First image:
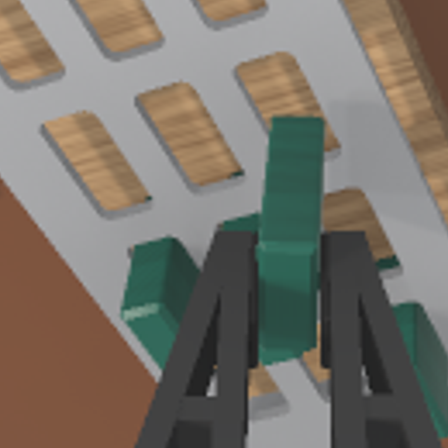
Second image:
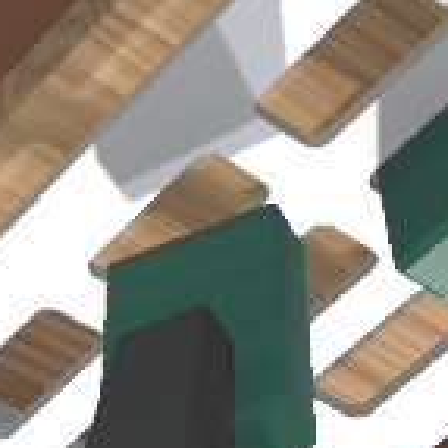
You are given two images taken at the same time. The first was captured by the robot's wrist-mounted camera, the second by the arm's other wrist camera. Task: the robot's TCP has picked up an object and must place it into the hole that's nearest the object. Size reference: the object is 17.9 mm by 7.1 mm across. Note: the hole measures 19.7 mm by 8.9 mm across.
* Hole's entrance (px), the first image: (288, 112)
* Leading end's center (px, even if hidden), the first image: (297, 165)
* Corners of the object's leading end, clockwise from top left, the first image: (277, 116), (318, 117), (316, 211), (278, 209)
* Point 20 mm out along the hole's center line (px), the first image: (278, 214)
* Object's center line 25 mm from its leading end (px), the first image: (288, 298)
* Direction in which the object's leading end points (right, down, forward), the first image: [0.00, -0.63, 0.77]
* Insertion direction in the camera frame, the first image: [0.01, -0.67, 0.75]
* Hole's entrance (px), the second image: (177, 230)
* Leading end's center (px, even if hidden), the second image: (205, 251)
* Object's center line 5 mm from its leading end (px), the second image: (205, 288)
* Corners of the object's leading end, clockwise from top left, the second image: (116, 262), (270, 203), (294, 241), (143, 298)
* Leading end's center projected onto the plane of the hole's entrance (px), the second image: (202, 206)
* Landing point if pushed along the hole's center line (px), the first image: (300, 133)
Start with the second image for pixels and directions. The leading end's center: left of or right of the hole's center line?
Right
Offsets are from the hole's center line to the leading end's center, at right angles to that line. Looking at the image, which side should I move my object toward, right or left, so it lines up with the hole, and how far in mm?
Left, 2.5 mm
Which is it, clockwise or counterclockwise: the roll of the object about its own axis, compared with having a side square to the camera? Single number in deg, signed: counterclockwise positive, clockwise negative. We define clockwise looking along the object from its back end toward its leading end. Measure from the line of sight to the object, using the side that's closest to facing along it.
27
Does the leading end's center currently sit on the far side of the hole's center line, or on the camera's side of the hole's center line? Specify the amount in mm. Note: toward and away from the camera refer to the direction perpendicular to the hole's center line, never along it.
Camera's side, 3.0 mm
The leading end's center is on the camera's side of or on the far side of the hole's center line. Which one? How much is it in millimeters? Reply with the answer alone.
Camera's side, 3.0 mm
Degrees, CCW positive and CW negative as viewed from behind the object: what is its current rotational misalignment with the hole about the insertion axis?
-23°
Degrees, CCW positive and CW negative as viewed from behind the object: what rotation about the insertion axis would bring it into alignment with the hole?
23°
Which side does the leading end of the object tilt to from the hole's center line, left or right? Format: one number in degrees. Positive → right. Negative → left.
2
